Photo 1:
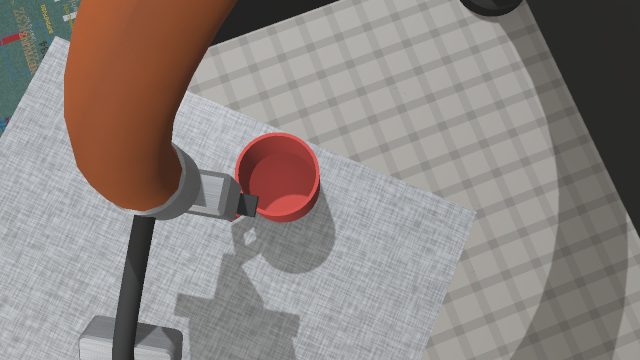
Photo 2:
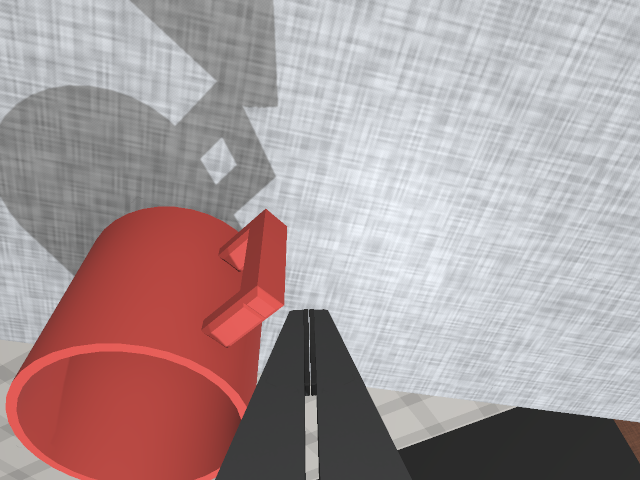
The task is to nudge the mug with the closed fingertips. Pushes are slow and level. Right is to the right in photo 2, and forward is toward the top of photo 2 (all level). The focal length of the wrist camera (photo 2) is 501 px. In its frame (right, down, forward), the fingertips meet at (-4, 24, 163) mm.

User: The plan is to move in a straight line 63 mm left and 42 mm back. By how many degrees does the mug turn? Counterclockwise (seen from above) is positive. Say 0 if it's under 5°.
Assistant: 0

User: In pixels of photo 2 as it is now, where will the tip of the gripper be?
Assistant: (139, 402)
